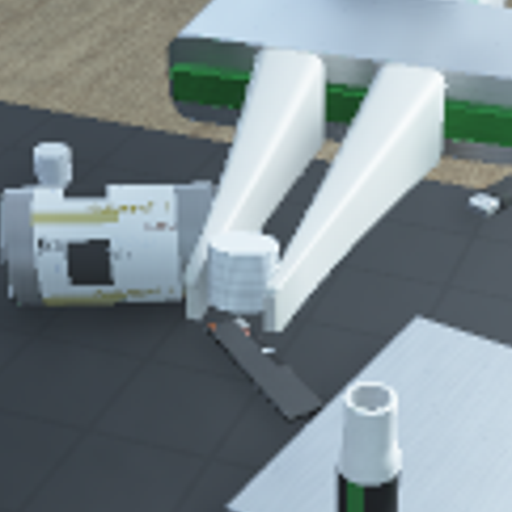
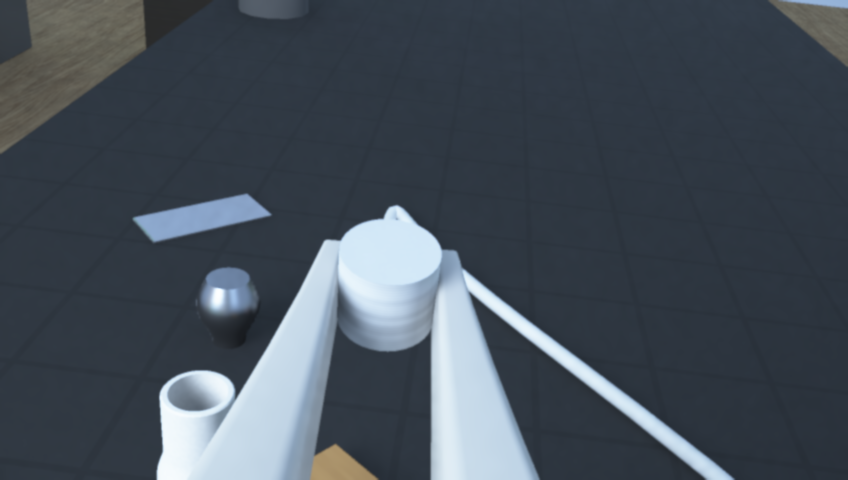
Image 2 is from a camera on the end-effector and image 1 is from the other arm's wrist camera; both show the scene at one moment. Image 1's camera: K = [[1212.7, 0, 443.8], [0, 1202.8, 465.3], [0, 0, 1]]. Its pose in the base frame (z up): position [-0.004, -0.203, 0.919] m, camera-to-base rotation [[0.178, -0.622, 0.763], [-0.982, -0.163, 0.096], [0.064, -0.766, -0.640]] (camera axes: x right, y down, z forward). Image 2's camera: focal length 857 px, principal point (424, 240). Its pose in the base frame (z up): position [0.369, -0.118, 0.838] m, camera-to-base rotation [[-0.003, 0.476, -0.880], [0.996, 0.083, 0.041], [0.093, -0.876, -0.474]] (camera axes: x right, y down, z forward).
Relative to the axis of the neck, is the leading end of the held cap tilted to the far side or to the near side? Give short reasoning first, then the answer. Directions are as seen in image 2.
If it were straight, the held cap would be seen about 56° from end-on
It's seen about 46° from end-on
Its top leans 56 - 46 = 10° to the near side, so its leading end points to the far side
Final answer: far side
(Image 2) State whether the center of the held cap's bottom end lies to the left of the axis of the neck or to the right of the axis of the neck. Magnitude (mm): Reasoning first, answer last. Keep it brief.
Leading end at (385, 317), neck at (197, 392)
Gap along the axis ≈ 21.8 mm
Pushed straight on, it lands at (376, 414)
Its miss has a component of 179.5 px right
Scale that way ≈ 5.39 px/mm
Offset = 179.5 / 5.39 = 33.3 mm
Final answer: 33.3 mm right
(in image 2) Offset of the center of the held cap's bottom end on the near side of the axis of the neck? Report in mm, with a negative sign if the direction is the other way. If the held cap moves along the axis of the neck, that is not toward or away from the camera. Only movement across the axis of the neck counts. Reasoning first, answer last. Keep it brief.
Image 2: leading end at (385, 317), neck at (197, 392)
Image 1: leading end at (242, 300), neck at (370, 397)
Let g be the gap along the axis, d the offset away from image 2's camera, and s the offset to the right in image 2
s ≈ 33.3 mm
In image 2 it looks 10.2 mm out along the axis: 0.78 g + 0.62 d - 0.08 s = 10.2
In image 1 it looks 23.1 mm out along the axis: 0.8 g - 0.6 d + 0.05 s = 23.1
Solving: g = 21.8 mm, d = -6.7 mm
Final answer: 6.7
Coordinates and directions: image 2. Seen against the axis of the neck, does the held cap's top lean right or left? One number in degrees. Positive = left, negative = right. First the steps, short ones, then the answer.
Leading end at (385, 317)
10 mm back along its center line: (388, 274)
If it were straight, that would be at (389, 268)
The difference has a component of 1.5 px left
At about 5.89 px/mm, that's 1.5 / 5.89 = 0.3 mm
Its top leans asin(0.3 / 10) = 2° that way, so its leading end points right
Final answer: 2
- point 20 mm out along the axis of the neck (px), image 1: (372, 332)
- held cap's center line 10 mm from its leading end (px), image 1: (243, 263)
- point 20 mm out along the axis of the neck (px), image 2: (194, 302)
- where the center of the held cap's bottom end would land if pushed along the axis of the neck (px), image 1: (246, 371)
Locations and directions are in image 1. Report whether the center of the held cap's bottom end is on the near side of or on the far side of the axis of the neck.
far side
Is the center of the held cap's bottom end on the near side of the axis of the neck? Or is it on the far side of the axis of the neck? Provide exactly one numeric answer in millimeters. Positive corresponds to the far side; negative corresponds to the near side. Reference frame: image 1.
11.4
